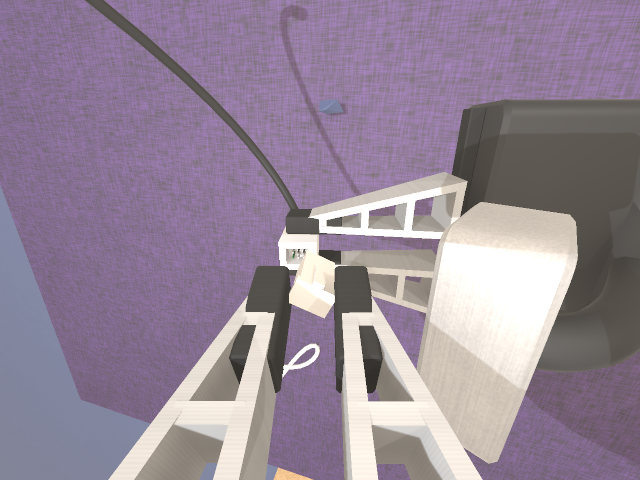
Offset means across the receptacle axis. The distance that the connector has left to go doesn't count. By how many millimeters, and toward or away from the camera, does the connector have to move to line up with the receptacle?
13 mm away from the camera.
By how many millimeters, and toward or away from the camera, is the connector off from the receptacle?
13 mm toward the camera.
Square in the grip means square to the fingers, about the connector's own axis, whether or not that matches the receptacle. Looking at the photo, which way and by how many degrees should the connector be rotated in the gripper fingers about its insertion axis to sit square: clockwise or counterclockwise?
counterclockwise, 27°
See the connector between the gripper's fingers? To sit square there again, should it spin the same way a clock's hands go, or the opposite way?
It should spin the opposite way to a clock's hands, by 27°.
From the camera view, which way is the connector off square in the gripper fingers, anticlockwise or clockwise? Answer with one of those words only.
clockwise
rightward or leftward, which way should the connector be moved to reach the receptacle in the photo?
leftward
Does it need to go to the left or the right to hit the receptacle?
left
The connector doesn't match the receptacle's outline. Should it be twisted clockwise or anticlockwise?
anticlockwise
